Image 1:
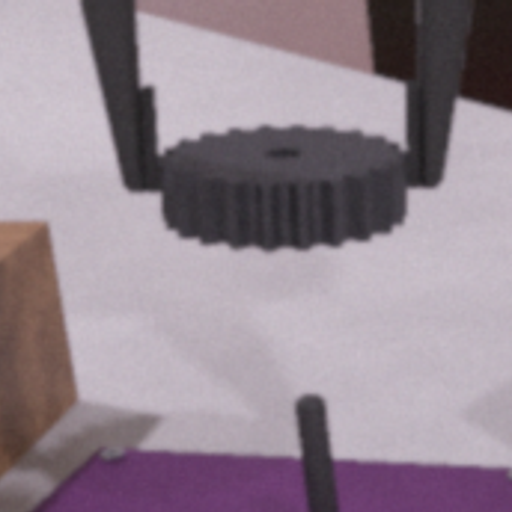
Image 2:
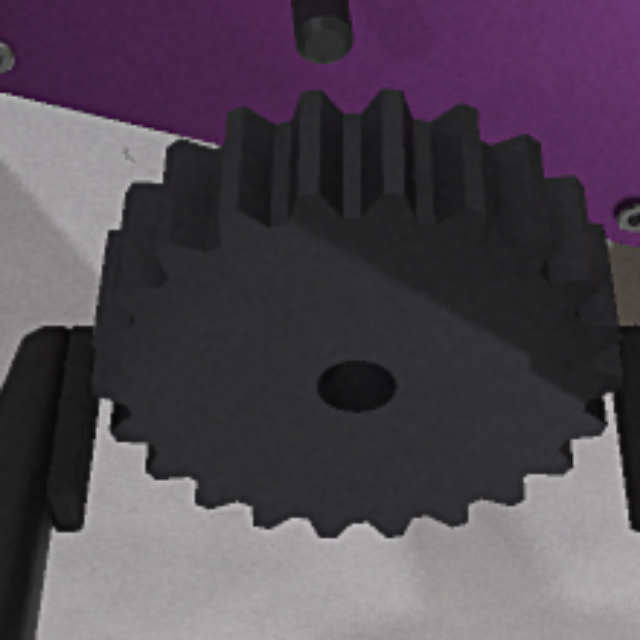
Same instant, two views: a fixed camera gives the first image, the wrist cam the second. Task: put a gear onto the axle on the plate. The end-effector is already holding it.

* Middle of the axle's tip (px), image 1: [309, 397]
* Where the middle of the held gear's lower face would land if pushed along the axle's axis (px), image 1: [307, 397]
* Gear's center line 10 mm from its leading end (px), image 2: [356, 378]
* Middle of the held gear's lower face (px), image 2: [356, 284]
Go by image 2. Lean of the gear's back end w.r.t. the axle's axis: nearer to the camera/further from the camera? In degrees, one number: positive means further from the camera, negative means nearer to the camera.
1
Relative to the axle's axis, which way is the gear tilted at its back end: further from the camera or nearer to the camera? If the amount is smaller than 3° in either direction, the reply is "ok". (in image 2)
ok
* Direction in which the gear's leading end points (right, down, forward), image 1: [0.00, 0.89, 0.45]
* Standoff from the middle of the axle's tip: 32.0 mm
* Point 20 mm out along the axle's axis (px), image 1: [295, 286]
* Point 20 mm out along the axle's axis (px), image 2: [341, 185]
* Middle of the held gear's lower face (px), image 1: [285, 218]
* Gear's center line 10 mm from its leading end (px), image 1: [282, 158]
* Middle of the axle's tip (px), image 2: [325, 46]
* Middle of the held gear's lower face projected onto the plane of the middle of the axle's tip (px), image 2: [327, 46]
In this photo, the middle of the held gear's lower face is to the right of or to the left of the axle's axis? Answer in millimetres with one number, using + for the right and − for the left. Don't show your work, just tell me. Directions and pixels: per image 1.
-0.3
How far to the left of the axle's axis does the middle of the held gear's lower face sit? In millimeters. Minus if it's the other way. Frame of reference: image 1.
0.3
